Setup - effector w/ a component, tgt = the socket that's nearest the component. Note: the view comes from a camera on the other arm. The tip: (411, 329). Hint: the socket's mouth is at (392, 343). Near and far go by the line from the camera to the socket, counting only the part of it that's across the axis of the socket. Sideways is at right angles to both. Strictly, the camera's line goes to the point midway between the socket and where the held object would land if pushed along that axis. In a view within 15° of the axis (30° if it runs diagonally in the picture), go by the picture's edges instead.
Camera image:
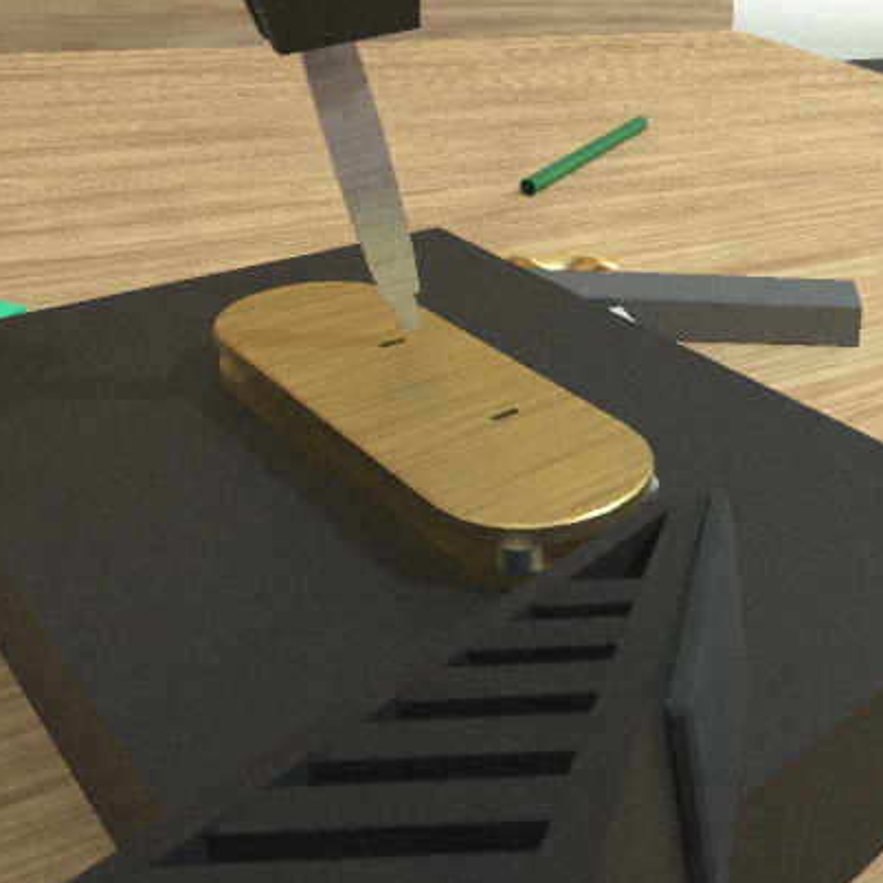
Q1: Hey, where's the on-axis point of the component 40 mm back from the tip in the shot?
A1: (334, 73)
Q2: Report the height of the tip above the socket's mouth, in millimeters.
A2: 2 mm
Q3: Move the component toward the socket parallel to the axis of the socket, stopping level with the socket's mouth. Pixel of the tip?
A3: (412, 343)
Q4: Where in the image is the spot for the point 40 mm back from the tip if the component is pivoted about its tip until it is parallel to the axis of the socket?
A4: (385, 64)
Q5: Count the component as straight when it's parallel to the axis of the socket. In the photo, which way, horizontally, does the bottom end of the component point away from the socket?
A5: Right
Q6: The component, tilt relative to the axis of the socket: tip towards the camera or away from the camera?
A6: Away
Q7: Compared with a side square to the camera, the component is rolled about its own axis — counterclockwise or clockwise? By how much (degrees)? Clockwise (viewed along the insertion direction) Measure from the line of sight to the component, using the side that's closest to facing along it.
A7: Hard to tell from this view: somewhere between 19 degrees clockwise and 20 degrees counterclockwise. A closer look or another angle would help.
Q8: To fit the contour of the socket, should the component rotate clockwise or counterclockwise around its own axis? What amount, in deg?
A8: Unclear from this view: somewhere between 4 degrees counterclockwise and 43 degrees counterclockwise. A closer look or another angle would help.
